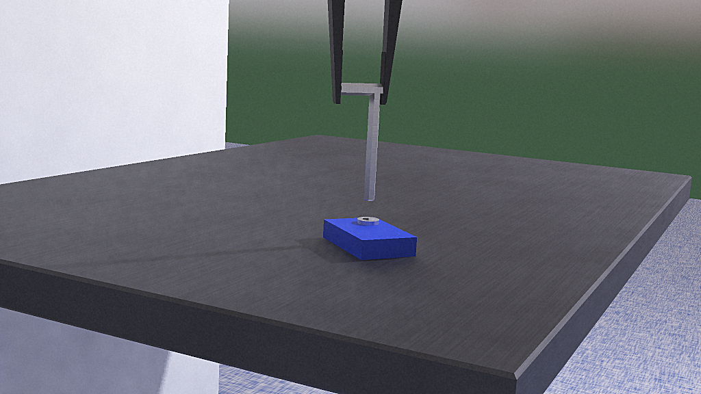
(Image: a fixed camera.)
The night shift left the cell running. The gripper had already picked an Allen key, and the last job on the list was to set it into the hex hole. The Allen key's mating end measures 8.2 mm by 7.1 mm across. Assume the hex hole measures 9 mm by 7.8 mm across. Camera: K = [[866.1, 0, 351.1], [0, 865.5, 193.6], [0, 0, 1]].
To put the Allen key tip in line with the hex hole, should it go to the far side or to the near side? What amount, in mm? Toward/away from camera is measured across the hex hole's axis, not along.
Can't tell exactly from this view: probably between 8.0 mm to the near side and 6.0 mm to the far side. A closer look or another angle would help.
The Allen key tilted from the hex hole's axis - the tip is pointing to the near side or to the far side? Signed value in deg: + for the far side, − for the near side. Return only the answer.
0
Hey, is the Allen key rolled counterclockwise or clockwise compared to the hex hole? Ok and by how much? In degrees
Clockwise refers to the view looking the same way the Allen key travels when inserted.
Can't tell exactly from this view: probably between 30° clockwise and 9° counterclockwise. A closer look or another angle would help.
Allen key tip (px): (369, 199)
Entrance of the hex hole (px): (368, 219)
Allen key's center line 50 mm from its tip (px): (373, 127)
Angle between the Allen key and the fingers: 0°
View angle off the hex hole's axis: 78°
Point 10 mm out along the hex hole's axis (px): (369, 205)
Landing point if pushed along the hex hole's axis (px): (367, 219)
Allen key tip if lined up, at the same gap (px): (369, 199)
